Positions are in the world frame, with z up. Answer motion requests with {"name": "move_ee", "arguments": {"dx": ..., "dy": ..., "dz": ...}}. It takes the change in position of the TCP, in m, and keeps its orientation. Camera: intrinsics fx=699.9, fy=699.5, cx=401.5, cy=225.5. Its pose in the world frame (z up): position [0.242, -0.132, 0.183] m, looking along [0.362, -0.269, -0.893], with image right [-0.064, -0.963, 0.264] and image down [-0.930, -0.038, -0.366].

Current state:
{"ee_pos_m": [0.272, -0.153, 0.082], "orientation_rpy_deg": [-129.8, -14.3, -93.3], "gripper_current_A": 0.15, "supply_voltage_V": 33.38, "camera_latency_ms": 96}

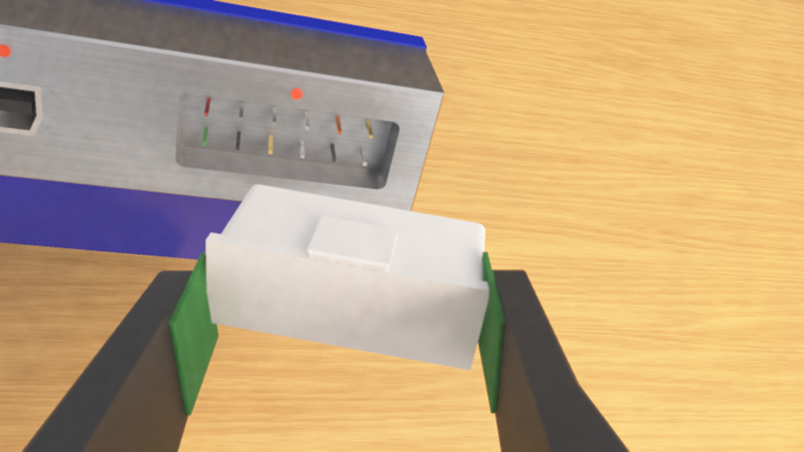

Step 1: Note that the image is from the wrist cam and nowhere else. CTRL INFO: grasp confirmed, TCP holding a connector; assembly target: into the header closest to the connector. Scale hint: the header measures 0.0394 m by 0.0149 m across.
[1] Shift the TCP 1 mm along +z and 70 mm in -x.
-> {"name": "move_ee", "arguments": {"dx": -0.070, "dy": 0.000, "dz": 0.001}}

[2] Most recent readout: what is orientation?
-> [-129.8, -14.3, -93.3]

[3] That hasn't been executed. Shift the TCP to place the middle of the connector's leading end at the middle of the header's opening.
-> {"name": "move_ee", "arguments": {"dx": 0.021, "dy": 0.012, "dz": -0.007}}
